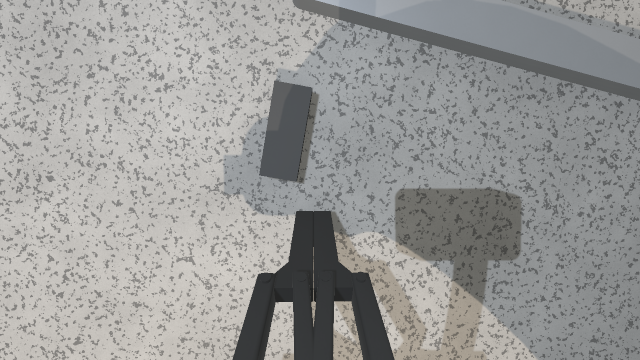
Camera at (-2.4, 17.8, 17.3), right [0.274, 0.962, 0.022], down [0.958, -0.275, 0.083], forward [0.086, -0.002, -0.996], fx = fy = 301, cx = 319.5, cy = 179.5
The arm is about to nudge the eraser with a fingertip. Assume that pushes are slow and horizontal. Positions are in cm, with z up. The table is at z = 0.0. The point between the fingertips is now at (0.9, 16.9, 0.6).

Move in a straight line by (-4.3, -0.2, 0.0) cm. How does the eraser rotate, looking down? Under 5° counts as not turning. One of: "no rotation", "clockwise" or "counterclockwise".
clockwise
